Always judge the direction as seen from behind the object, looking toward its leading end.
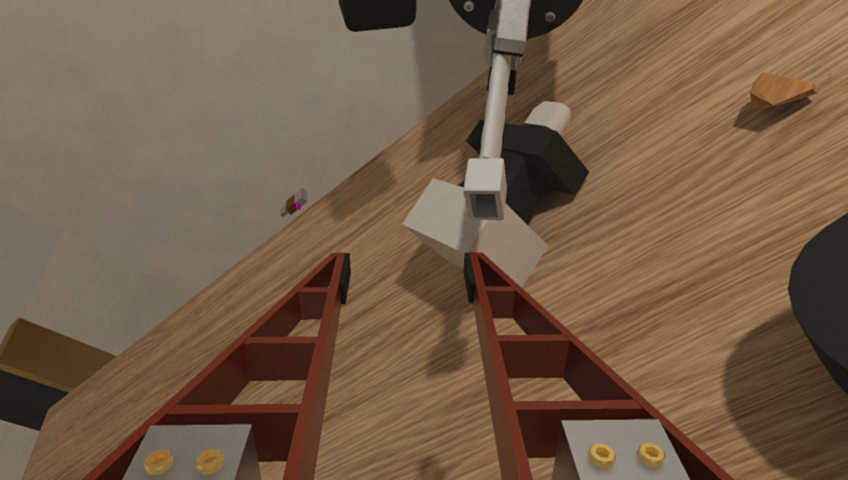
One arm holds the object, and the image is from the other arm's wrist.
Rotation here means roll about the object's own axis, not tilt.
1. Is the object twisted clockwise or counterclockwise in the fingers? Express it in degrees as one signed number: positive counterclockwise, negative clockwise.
-13.4
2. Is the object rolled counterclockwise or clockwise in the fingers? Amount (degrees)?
clockwise, 13.4 degrees
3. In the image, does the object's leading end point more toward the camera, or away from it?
toward
